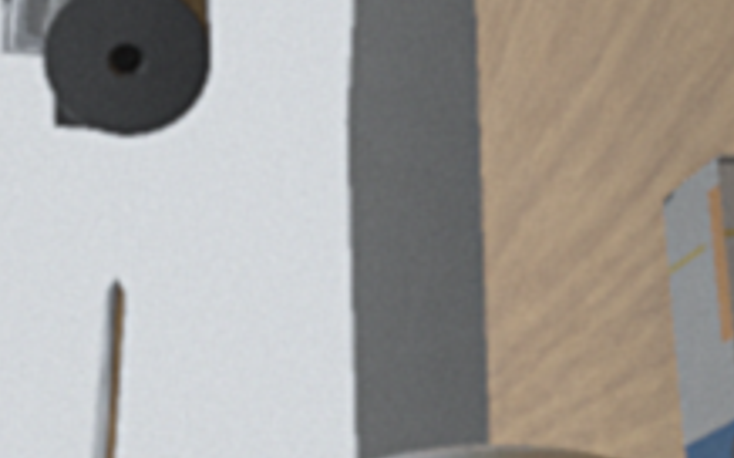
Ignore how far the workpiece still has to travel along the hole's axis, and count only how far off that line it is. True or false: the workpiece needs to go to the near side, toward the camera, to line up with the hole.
True
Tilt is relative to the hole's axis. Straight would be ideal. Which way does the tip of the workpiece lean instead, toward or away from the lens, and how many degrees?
Toward the lens, 2°
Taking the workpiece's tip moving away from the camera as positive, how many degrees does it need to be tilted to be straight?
2°
